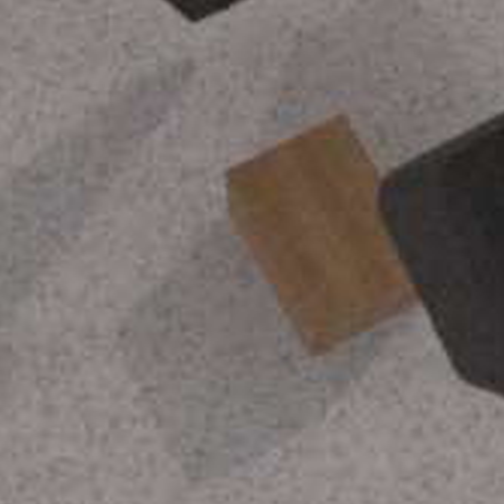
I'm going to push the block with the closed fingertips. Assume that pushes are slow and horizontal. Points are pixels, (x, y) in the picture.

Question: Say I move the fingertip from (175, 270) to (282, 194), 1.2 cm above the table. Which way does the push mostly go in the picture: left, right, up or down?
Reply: right

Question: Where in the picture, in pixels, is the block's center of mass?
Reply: (326, 238)

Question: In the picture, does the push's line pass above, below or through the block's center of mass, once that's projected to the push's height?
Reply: Above it

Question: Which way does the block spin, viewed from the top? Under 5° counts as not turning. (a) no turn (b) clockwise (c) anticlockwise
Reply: b
